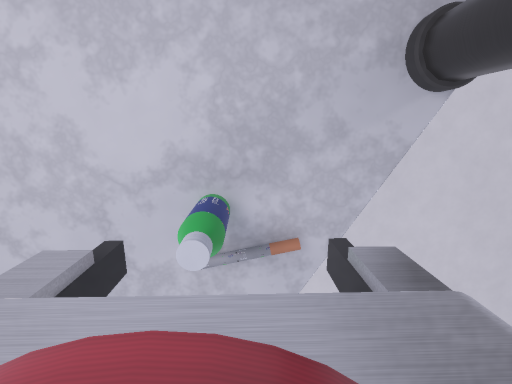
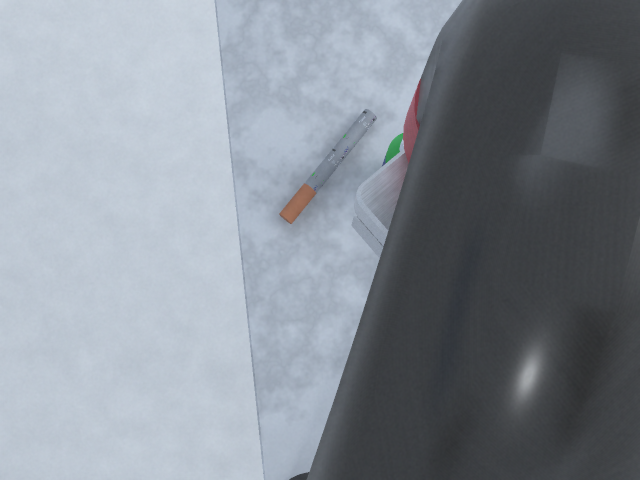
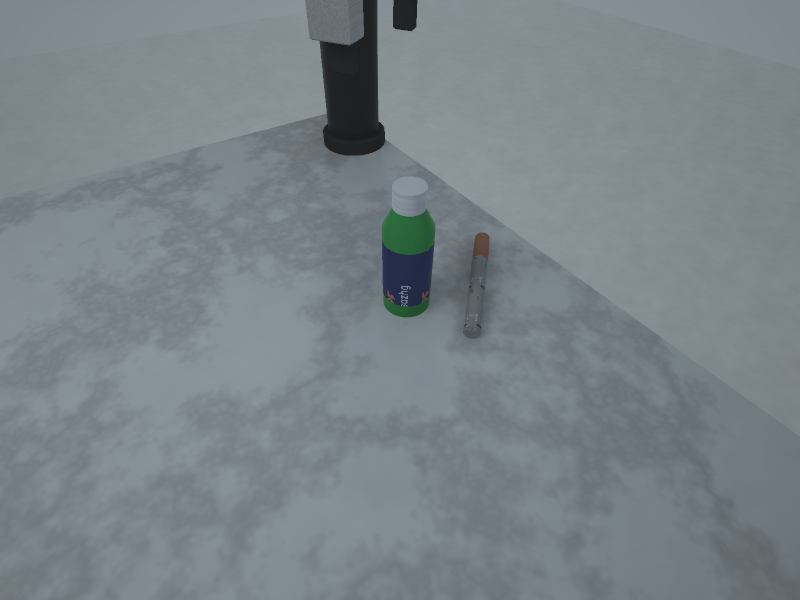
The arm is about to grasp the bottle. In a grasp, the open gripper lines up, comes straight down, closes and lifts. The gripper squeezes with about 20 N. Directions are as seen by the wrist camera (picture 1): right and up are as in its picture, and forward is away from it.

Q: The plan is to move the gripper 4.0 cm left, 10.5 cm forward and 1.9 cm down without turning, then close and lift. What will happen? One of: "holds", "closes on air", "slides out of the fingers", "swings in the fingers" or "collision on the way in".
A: holds
